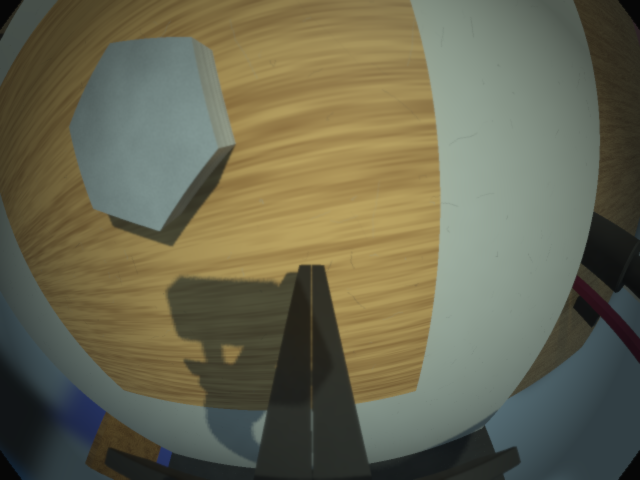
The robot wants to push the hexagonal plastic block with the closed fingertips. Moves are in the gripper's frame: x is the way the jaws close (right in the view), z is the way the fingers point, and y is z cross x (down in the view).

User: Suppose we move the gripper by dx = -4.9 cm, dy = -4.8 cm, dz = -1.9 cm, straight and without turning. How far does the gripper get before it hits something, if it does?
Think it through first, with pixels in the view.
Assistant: Path of the gripper's tip: (311, 270) to (147, 184)
Height above the table: 1.5 cm to 4.0 cm
Nothing is in the way.
Answer: All the way

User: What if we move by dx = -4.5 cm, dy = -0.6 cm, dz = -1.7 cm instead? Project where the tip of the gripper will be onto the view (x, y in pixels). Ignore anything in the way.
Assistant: (193, 285)

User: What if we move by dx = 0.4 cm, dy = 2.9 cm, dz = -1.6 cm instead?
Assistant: (321, 338)

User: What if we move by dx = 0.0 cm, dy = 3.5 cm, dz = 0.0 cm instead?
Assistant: (310, 319)

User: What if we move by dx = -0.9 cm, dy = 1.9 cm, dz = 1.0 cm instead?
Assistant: (294, 284)

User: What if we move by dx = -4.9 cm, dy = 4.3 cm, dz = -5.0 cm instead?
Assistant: (205, 404)
